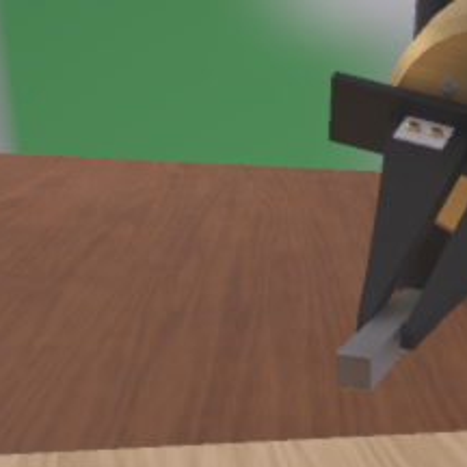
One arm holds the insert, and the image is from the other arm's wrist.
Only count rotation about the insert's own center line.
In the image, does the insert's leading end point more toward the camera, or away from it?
Toward
